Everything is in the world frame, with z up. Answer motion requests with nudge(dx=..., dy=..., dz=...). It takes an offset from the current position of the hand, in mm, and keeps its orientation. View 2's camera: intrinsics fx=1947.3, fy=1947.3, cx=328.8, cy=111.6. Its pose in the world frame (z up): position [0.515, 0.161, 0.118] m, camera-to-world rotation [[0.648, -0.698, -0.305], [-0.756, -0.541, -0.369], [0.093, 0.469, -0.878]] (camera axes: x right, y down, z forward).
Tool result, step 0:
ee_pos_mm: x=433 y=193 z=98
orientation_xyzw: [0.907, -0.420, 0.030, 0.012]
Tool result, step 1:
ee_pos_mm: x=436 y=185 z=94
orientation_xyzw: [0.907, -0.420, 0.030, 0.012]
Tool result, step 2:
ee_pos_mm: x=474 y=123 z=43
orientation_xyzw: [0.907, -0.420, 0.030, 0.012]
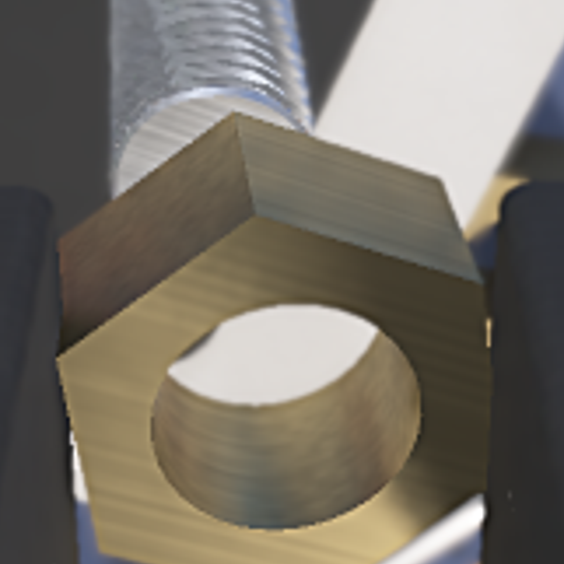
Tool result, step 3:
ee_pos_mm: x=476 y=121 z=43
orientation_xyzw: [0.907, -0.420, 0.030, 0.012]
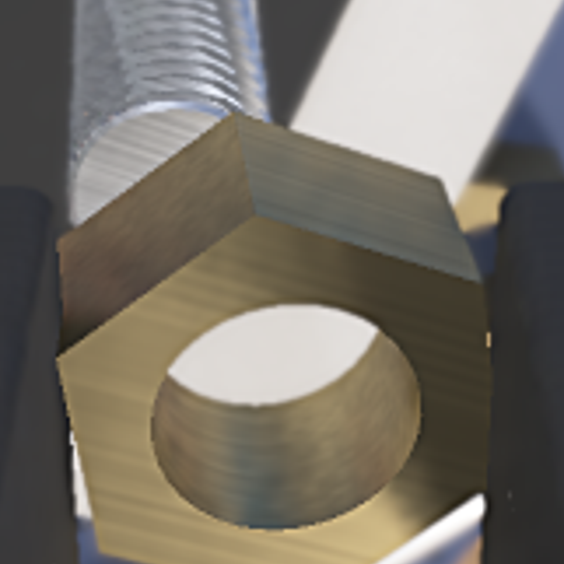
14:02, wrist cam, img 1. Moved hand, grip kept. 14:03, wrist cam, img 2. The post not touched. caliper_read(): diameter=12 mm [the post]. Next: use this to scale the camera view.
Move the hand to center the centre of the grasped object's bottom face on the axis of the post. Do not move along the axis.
nudge(dx=-3, dy=3, dz=0)
